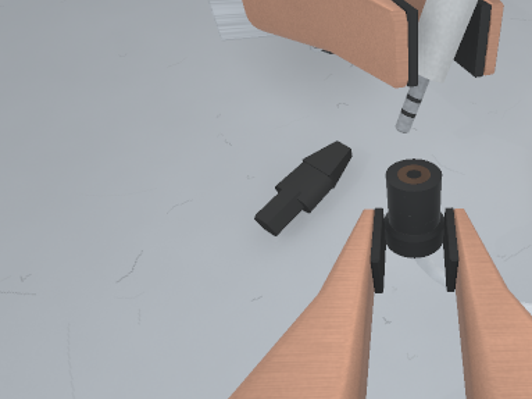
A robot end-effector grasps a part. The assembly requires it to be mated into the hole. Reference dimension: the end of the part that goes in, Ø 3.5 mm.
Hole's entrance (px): [413, 174]
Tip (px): [401, 130]
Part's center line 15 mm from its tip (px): [425, 68]
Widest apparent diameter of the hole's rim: 15 px
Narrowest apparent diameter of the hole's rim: 9 px
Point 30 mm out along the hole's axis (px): [412, 55]
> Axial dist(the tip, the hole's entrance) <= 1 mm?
No
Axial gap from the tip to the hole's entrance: 13.4 mm
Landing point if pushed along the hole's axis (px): [403, 177]
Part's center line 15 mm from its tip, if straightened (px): [399, 65]
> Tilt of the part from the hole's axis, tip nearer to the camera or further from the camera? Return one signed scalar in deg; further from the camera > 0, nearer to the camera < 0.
-9.3
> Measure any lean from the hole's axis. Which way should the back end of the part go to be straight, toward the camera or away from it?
Toward the camera, by 9.3°.
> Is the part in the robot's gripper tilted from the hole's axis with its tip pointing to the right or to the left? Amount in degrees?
22.0° left
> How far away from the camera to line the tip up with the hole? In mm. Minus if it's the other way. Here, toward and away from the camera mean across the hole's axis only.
1.6
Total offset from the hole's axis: 3.2 mm
